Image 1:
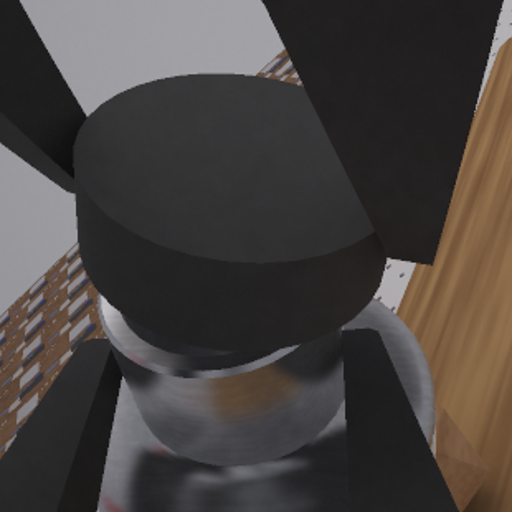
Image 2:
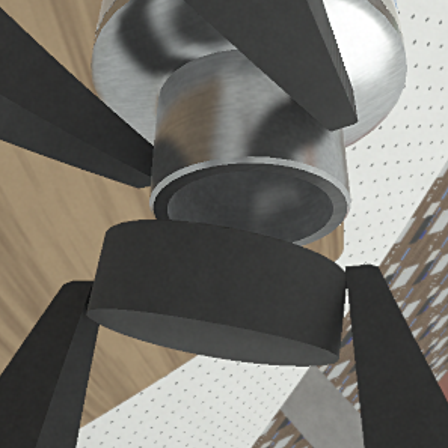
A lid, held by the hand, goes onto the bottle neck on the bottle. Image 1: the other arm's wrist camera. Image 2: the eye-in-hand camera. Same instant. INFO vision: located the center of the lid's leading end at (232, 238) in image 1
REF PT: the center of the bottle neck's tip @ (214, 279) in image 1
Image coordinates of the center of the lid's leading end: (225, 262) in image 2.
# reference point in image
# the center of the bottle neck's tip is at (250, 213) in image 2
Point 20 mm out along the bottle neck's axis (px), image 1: (181, 141)
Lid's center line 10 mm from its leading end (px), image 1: (239, 164)
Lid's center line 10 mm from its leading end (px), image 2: (213, 331)
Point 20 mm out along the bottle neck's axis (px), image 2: (254, 346)
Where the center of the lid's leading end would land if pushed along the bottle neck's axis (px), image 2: (225, 215)
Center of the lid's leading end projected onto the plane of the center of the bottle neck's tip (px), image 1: (243, 285)

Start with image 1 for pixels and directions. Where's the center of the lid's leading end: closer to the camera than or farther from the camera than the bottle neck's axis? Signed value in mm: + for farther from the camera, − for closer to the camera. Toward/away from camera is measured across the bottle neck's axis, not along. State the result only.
-2.0

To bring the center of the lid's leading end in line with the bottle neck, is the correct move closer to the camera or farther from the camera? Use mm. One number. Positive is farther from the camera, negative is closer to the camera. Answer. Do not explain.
+2.0

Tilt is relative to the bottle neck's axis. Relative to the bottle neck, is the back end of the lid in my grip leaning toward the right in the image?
Yes

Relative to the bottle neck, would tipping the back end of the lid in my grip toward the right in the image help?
No

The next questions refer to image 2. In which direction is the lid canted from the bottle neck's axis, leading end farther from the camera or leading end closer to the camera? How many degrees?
Closer, 9 deg

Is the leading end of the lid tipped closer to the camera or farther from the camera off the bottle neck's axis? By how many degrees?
Closer, 9 deg
